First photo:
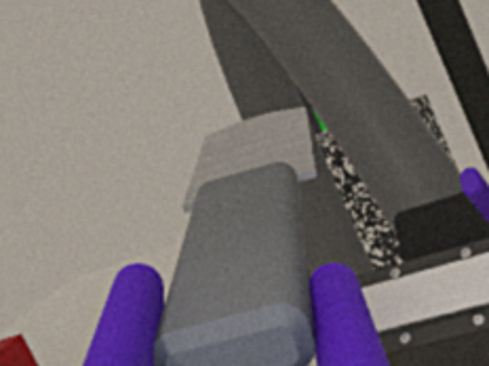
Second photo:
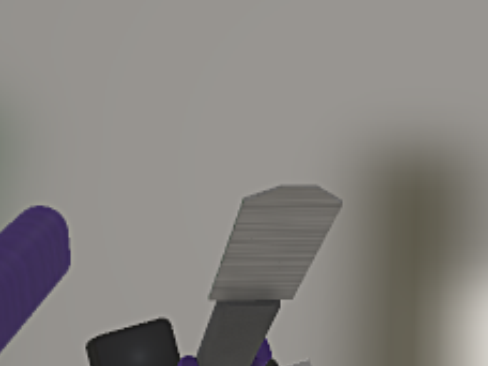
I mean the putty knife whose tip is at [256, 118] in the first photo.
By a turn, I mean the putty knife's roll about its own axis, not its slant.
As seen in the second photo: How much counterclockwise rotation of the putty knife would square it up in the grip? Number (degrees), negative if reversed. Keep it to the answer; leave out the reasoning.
17
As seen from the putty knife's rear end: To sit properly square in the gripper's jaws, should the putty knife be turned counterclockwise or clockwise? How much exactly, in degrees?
Clockwise, 17 deg
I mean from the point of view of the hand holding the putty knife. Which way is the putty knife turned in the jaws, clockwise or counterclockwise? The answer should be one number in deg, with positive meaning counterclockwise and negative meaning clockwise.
17
